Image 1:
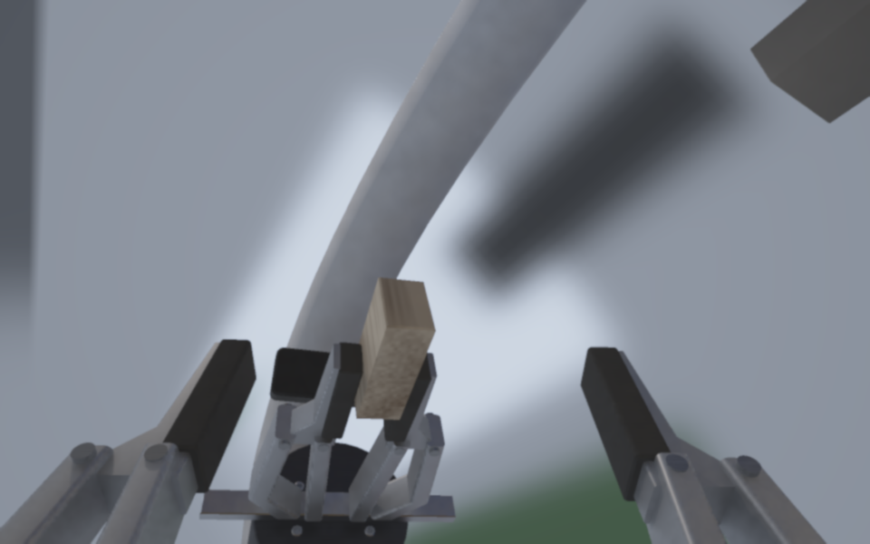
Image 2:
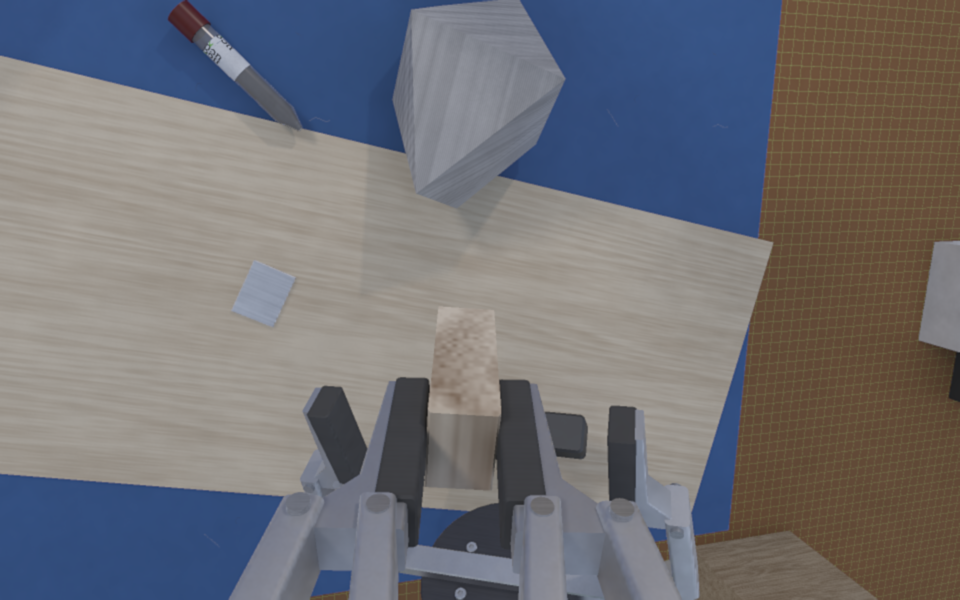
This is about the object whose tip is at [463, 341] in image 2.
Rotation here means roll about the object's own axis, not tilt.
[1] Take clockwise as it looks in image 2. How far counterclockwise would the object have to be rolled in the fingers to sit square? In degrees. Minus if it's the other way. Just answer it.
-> 3
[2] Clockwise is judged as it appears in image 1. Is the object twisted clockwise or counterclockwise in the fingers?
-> counterclockwise
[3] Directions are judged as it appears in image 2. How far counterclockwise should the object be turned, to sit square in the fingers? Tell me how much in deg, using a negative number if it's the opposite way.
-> 3
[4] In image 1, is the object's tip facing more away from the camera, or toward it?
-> toward
